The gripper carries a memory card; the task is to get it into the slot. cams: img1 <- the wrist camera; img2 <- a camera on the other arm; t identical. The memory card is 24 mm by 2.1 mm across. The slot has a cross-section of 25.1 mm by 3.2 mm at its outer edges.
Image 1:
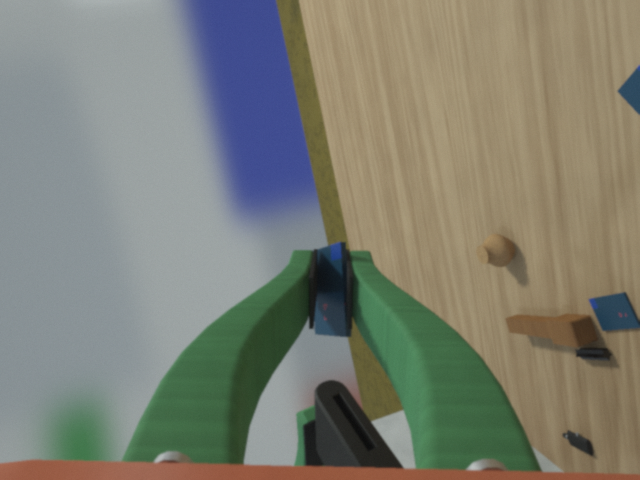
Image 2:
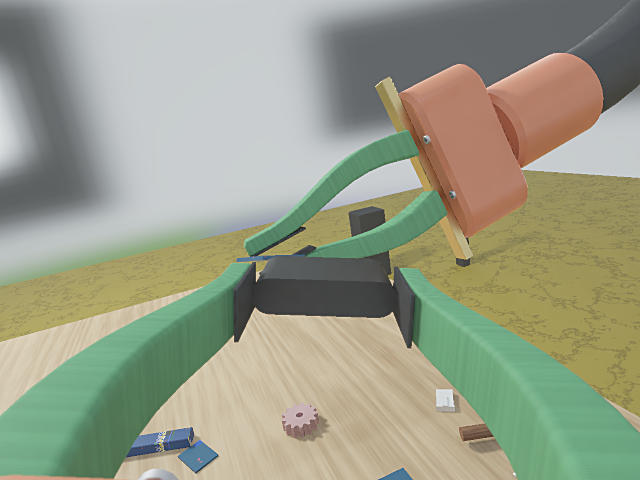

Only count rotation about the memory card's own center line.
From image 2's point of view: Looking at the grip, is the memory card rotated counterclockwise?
no
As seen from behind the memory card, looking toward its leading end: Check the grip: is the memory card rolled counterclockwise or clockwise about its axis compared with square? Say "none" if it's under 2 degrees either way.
counterclockwise
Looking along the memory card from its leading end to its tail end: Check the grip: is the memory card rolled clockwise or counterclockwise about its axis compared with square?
clockwise
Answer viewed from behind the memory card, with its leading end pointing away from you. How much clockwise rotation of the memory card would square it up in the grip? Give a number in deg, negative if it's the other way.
27.7
